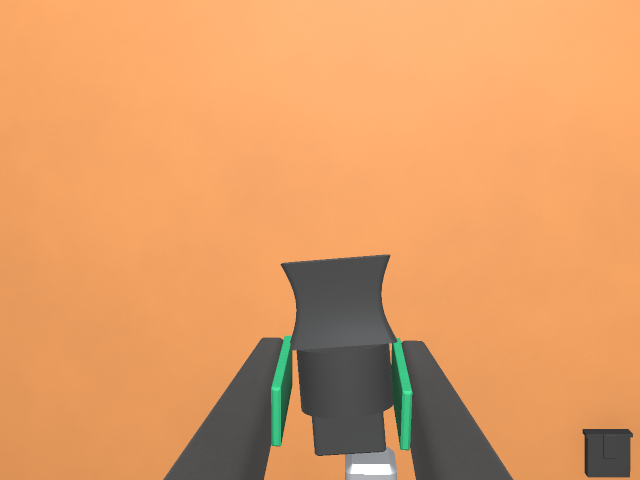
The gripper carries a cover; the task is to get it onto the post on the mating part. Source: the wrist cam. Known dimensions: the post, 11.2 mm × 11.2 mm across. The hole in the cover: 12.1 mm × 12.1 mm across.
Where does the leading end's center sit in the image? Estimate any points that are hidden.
(350, 442)
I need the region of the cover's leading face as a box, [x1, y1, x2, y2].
[314, 429, 386, 456]
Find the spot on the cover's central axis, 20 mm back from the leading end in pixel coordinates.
(343, 354)
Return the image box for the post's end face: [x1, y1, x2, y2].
[351, 445, 390, 463]
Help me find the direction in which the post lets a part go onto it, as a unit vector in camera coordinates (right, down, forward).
[0.02, 0.99, 0.15]
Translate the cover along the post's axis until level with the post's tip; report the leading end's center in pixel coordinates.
(350, 449)
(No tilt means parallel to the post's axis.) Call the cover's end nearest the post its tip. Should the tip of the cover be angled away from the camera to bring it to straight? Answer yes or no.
yes
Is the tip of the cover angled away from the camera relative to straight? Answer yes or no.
no
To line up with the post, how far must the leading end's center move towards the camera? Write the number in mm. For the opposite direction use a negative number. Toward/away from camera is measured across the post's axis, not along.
2.4
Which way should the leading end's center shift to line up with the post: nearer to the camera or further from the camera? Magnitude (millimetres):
nearer, 2.4 mm
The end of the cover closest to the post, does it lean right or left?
It leans right.
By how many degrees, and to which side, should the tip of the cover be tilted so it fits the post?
4° to the left
